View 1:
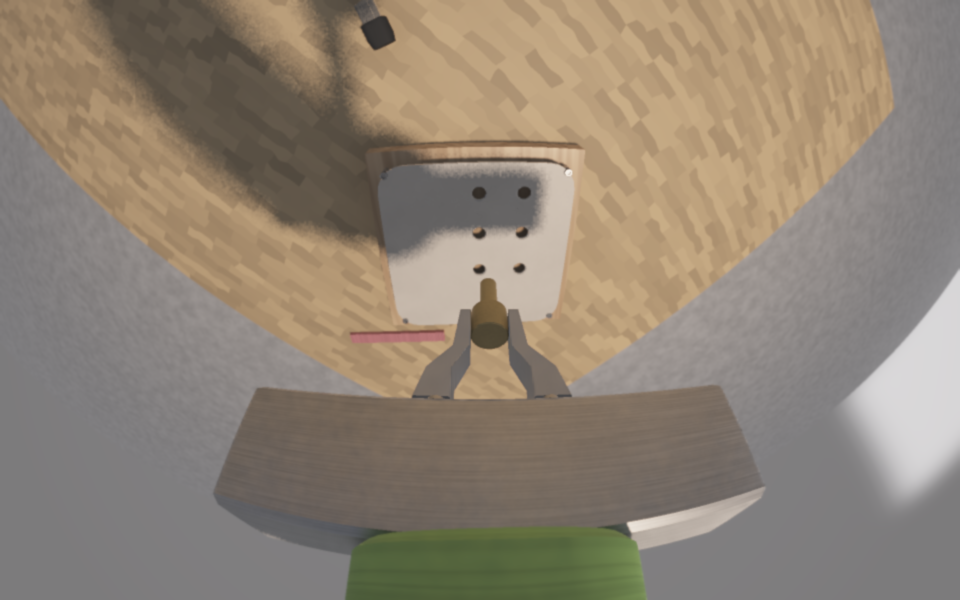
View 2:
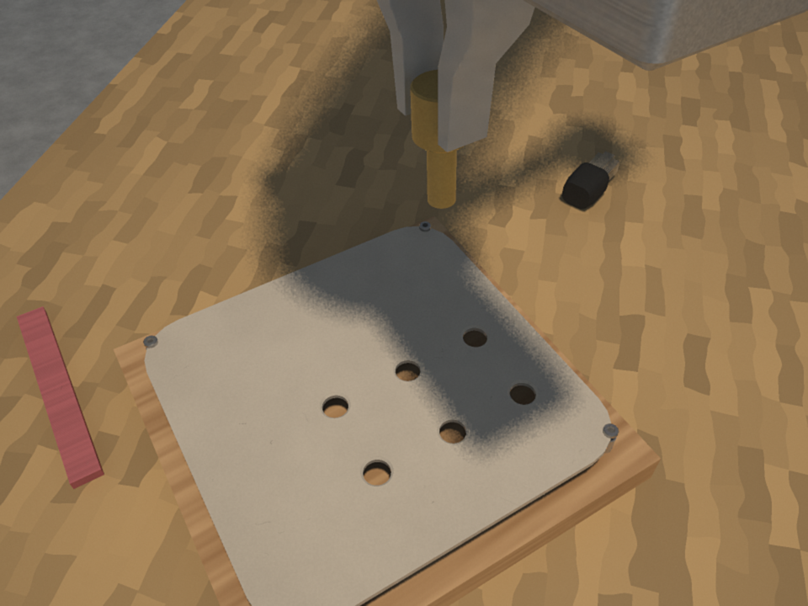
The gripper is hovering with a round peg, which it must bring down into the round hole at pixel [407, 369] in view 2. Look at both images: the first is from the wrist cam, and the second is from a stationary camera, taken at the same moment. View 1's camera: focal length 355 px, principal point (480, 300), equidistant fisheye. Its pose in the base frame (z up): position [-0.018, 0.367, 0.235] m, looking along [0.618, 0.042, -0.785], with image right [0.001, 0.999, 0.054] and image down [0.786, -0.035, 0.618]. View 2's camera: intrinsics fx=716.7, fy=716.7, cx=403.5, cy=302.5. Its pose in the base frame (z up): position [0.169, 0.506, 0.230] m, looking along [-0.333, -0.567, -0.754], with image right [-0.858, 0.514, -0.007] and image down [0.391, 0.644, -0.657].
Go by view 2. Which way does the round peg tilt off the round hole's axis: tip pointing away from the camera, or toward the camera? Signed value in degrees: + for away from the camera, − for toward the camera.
-3
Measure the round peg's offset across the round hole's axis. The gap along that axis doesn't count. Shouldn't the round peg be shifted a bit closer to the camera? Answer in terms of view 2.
Yes
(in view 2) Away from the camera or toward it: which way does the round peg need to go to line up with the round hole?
toward
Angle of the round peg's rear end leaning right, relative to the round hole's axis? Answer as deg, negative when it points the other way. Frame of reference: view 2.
-2
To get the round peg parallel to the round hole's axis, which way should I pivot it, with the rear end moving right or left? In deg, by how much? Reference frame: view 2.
right, 2°
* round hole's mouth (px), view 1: (479, 234)
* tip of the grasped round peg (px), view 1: (488, 284)
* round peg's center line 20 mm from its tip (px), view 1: (488, 311)
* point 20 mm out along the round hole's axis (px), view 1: (480, 248)
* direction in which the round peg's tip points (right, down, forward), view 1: [0.00, -0.62, 0.78]
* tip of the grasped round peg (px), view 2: (441, 199)
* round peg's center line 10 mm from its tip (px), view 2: (441, 170)
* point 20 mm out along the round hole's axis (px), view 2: (407, 334)
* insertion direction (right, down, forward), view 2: [0.01, 0.66, 0.75]
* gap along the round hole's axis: 74 mm
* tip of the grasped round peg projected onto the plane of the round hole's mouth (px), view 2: (434, 356)
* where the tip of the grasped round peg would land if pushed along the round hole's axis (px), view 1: (479, 219)
